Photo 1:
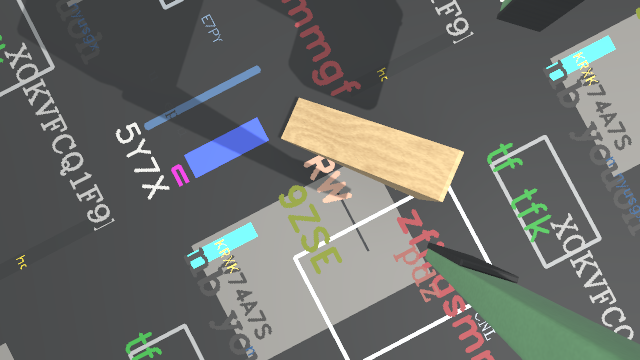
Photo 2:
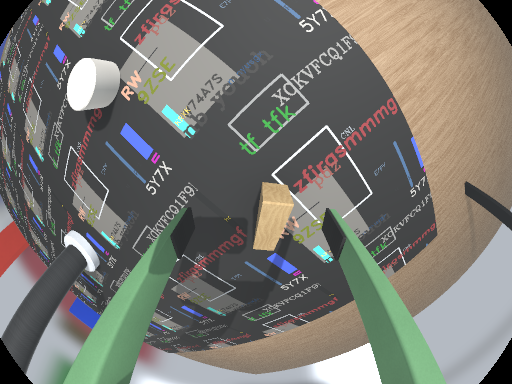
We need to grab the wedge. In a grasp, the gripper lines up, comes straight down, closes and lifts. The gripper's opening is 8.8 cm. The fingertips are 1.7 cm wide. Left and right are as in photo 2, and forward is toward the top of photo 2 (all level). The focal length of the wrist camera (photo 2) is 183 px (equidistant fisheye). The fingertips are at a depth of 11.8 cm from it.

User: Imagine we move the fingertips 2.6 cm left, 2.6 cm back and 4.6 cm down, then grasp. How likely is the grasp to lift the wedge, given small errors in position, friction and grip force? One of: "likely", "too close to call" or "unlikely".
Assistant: unlikely
